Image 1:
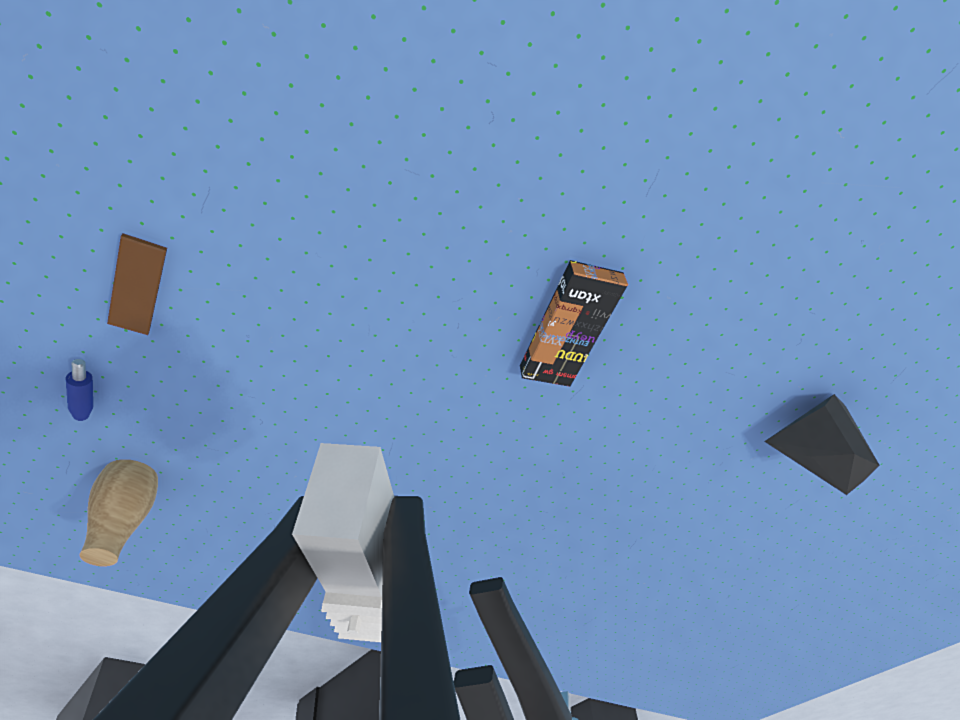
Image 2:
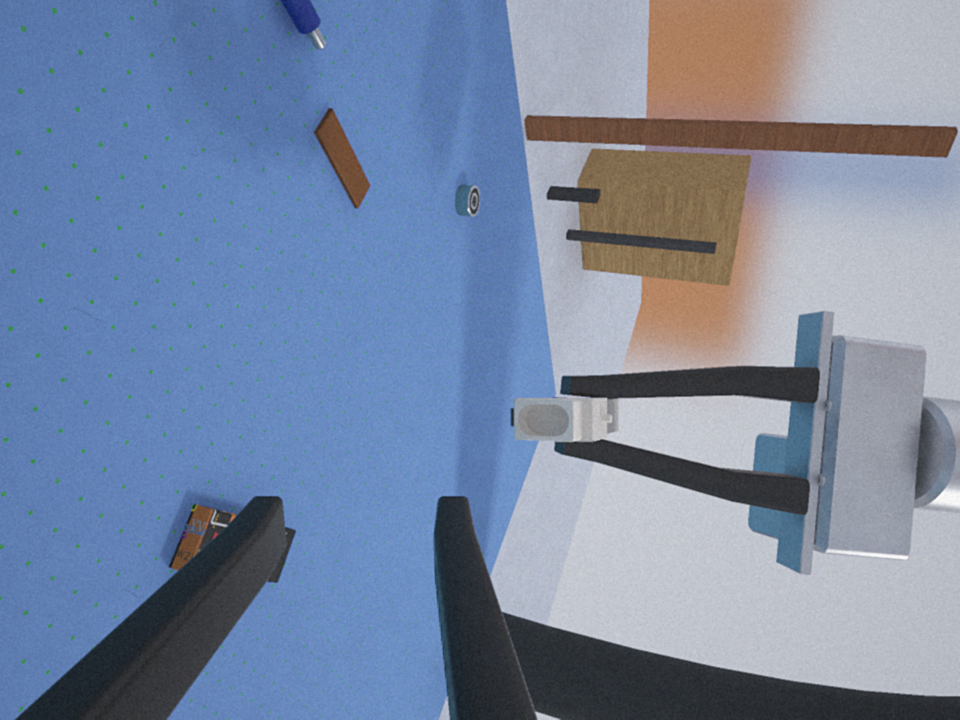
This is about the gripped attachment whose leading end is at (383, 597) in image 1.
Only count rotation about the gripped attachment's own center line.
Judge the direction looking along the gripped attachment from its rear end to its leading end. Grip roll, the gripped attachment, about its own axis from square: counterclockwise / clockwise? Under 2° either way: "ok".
Clockwise
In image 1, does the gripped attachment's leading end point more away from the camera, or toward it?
Away
